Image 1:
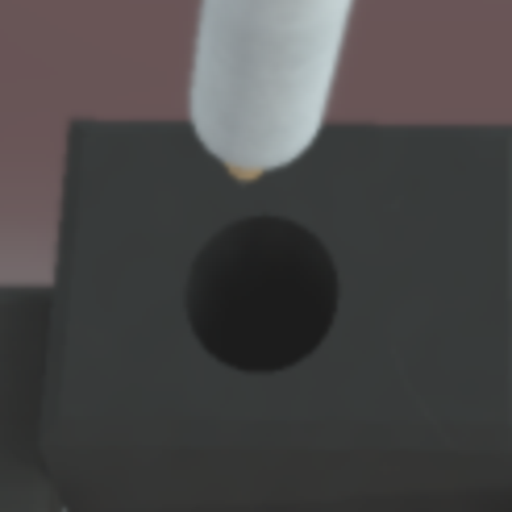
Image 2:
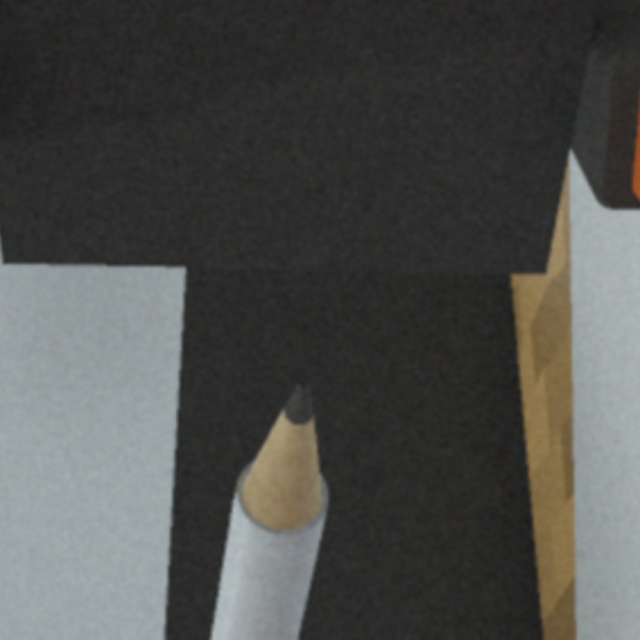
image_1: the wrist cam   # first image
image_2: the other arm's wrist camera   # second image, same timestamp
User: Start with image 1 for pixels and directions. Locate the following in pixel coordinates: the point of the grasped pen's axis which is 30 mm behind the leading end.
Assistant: [270, 31]
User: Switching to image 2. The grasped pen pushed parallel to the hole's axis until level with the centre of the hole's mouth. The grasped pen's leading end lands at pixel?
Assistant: [312, 172]
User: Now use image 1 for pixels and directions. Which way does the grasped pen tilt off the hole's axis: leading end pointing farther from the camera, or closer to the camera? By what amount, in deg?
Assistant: farther, 2°
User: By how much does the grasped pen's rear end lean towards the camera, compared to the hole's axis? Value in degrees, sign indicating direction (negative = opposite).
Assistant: 2
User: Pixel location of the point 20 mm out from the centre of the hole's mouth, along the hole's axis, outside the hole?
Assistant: [253, 211]
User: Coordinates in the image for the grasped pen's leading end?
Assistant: [242, 179]
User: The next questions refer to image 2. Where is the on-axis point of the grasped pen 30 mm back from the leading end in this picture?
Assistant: [266, 573]
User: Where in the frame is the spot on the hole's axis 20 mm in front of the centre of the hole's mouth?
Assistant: [299, 339]
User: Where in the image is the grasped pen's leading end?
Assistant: [303, 384]
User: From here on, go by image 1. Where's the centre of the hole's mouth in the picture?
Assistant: [262, 292]
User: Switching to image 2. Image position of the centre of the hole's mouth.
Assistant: [305, 174]
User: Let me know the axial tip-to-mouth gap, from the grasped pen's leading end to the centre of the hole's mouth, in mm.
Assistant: 26.6 mm
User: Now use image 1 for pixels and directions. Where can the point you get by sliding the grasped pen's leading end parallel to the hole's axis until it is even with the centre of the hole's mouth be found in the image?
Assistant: [255, 290]
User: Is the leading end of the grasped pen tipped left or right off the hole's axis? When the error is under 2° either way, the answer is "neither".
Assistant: left
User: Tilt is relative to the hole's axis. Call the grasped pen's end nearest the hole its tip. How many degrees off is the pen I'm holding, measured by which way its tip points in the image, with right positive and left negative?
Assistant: -5°
